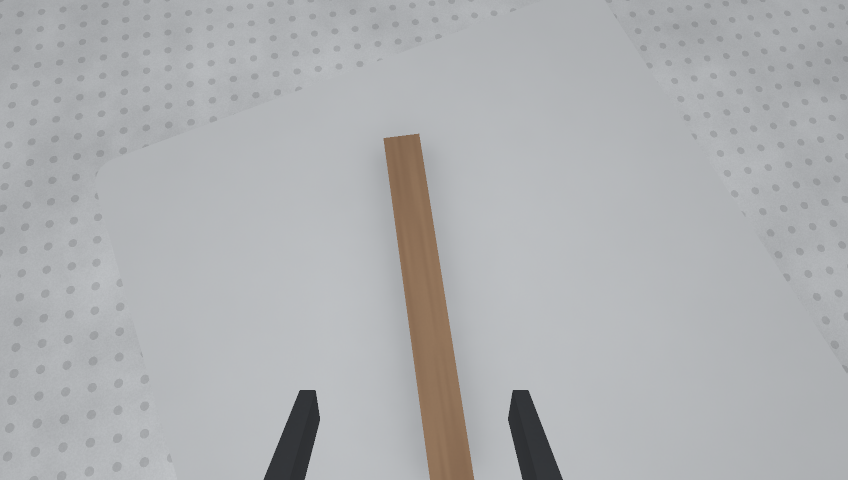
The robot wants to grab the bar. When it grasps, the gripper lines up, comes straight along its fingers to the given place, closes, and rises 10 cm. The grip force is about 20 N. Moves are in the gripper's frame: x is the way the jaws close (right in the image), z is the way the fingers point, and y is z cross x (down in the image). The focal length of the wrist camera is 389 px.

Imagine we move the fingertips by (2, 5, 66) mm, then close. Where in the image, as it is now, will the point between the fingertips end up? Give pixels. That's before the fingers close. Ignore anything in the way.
(418, 299)

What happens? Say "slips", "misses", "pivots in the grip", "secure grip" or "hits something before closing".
secure grip

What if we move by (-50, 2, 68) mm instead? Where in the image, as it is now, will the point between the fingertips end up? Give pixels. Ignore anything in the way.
(313, 291)

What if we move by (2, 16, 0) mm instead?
(419, 436)

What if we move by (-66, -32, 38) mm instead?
(238, 261)

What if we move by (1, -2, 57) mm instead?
(416, 298)
